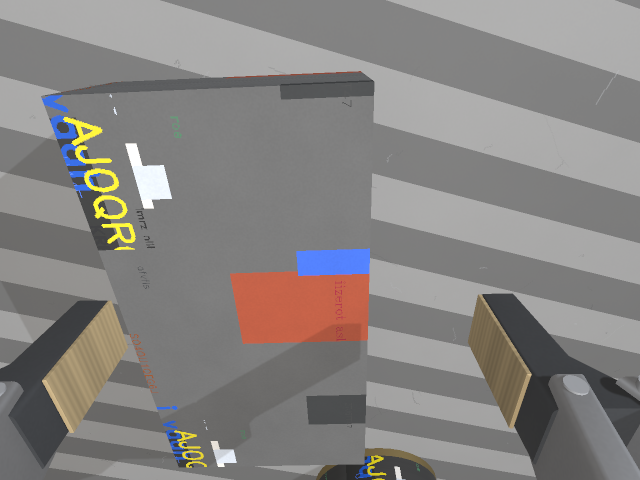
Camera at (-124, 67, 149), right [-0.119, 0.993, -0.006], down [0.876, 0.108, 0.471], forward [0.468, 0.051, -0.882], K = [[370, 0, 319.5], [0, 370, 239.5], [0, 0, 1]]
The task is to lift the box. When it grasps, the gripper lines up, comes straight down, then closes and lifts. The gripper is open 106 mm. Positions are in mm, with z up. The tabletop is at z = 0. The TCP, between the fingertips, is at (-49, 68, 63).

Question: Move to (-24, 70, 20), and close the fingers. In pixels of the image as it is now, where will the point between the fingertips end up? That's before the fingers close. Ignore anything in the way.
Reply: (300, 302)

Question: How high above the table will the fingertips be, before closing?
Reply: 20 mm

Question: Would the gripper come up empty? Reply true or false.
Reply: true
